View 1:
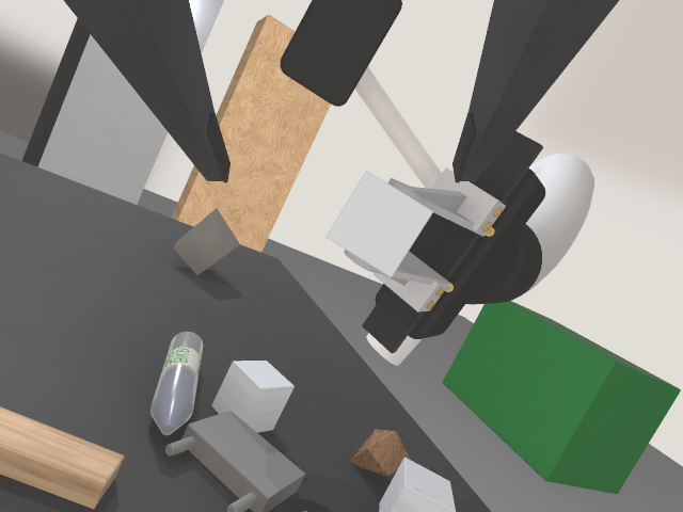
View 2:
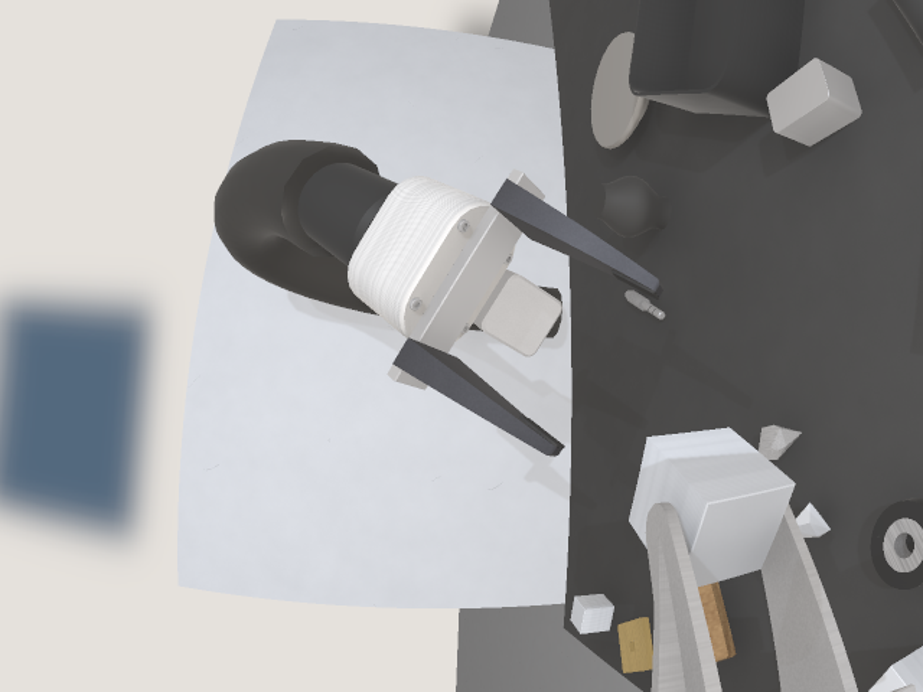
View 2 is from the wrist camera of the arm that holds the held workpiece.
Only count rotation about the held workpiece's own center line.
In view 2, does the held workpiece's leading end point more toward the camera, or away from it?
Away
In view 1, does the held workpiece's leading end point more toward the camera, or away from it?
Toward
